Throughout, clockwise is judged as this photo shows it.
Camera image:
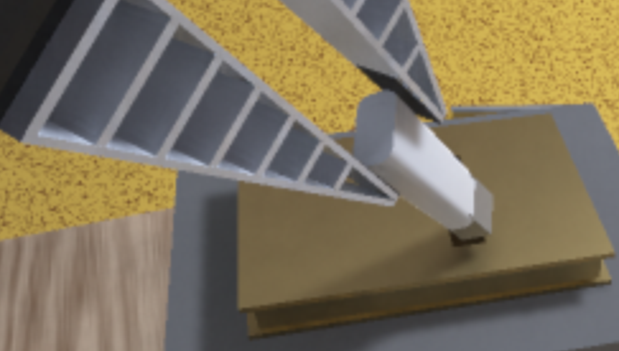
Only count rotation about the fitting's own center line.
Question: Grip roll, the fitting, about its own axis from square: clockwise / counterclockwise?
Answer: counterclockwise
